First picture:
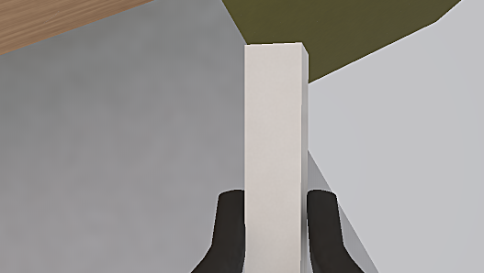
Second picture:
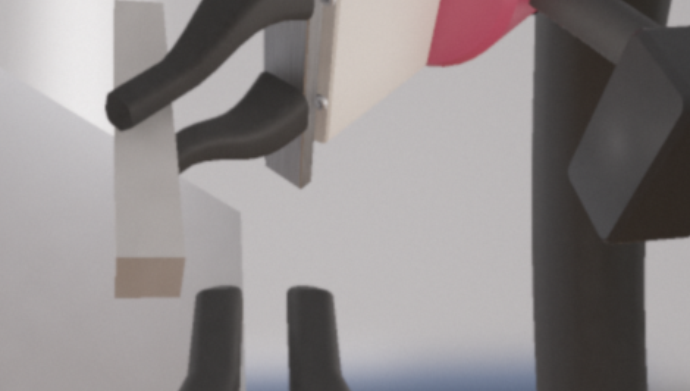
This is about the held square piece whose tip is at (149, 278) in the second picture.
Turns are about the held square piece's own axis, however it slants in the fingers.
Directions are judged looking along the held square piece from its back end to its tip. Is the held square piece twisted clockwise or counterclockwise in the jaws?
counterclockwise
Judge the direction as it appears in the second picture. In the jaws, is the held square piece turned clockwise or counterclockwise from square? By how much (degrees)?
11 degrees clockwise
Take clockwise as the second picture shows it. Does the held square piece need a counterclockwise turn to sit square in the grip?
yes
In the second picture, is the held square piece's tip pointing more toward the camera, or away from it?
toward
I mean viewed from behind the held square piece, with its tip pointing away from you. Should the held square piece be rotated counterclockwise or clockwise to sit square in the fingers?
clockwise
